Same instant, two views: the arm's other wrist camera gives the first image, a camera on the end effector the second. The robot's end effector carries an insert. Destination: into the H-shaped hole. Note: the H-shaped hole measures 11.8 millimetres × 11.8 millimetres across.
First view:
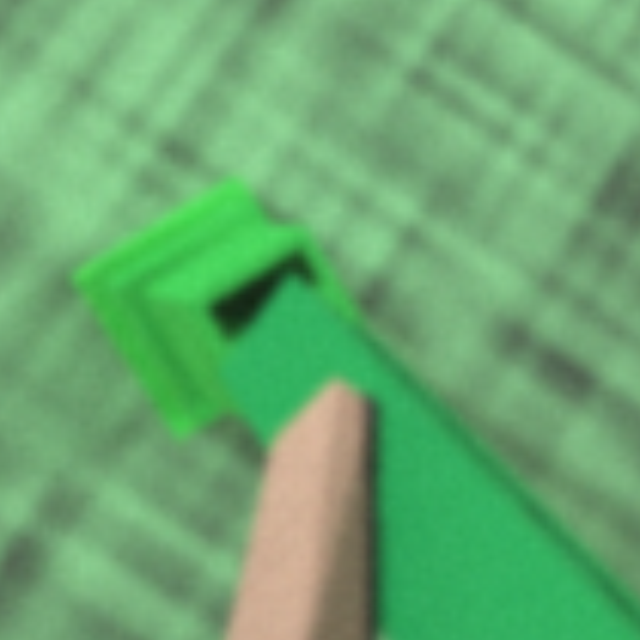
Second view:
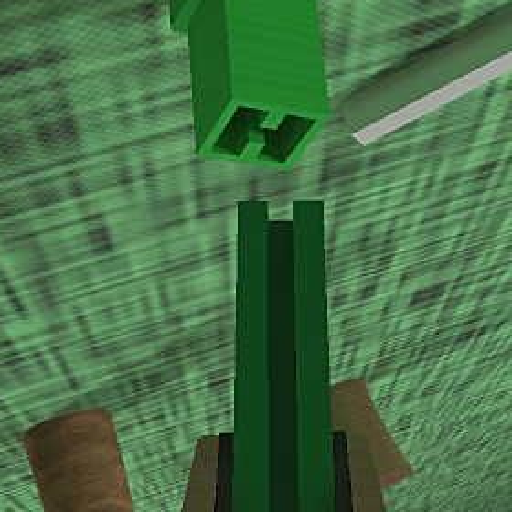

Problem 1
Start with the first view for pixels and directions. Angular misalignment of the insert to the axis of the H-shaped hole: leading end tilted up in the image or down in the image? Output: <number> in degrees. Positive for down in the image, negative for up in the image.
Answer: -11

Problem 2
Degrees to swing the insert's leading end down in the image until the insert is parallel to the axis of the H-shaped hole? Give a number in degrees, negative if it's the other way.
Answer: 11

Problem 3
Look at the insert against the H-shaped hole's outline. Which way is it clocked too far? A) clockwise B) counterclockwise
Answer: B

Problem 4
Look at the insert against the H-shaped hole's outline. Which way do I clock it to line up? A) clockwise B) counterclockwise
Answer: A

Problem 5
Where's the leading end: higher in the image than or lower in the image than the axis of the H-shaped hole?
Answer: lower

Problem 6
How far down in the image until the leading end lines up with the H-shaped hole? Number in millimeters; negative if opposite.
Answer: -1.7

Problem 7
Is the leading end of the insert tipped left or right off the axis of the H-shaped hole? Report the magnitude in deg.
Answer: 3° right
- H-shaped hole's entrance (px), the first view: (282, 324)
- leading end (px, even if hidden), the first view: (300, 354)
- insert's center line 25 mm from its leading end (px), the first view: (369, 440)
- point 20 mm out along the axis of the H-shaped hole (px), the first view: (339, 337)
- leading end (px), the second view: (280, 225)
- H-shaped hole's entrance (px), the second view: (262, 135)
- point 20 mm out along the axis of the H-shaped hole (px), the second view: (274, 260)
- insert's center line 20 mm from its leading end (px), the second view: (282, 350)
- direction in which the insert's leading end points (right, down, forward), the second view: [-0.01, -0.81, 0.58]
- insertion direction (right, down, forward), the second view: [-0.09, -0.90, 0.42]
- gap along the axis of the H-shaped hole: 16.4 mm
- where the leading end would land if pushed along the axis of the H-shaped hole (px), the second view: (270, 123)
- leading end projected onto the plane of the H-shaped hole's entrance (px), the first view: (256, 342)
